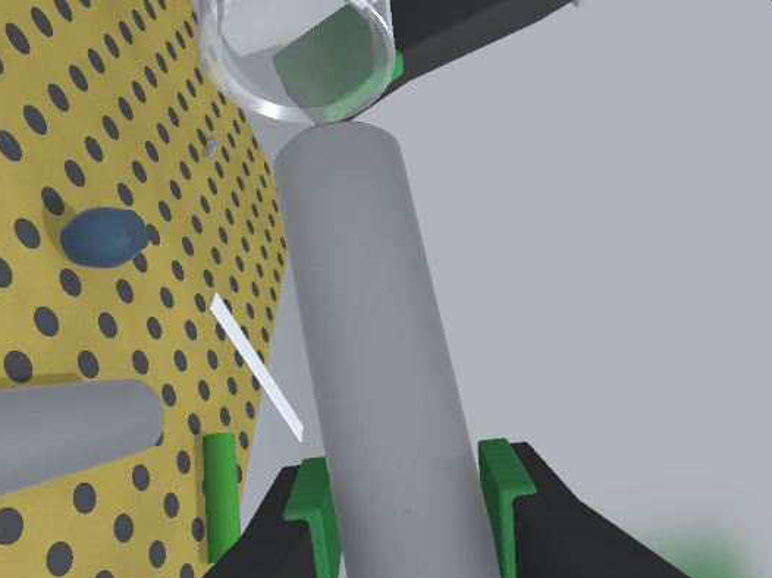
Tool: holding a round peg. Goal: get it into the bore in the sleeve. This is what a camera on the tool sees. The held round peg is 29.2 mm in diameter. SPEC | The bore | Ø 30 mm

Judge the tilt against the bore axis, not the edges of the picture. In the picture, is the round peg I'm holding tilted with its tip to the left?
Yes

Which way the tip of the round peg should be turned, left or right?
It should be turned to the right.

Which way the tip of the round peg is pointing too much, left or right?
It points too much to the left.

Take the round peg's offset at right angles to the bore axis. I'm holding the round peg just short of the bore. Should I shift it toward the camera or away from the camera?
I should shift it toward the camera.

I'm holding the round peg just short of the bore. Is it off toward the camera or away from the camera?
It's off away from the camera.

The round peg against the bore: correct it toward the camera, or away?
toward the camera

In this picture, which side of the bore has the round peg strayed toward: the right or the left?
It has strayed toward the right.
